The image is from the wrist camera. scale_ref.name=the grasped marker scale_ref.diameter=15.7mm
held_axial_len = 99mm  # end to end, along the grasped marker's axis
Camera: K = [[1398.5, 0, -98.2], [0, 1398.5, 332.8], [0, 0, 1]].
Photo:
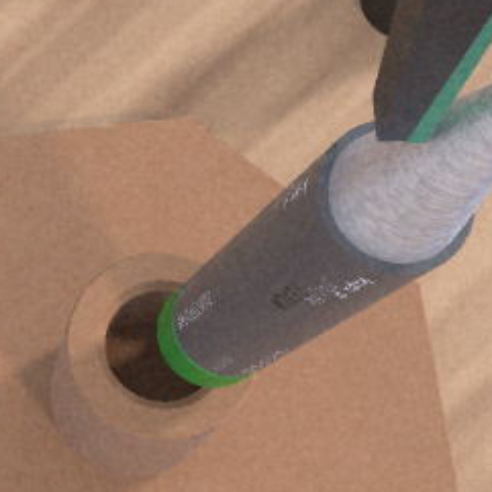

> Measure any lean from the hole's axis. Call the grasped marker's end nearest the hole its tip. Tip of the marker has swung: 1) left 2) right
1

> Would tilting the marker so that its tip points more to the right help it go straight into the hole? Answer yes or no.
yes

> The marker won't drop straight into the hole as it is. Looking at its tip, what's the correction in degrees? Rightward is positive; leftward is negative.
+6°

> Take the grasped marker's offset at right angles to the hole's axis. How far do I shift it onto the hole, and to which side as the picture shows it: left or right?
6.2 mm to the left

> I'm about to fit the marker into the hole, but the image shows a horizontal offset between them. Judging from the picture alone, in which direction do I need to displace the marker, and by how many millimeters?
Left, 6.2 mm.
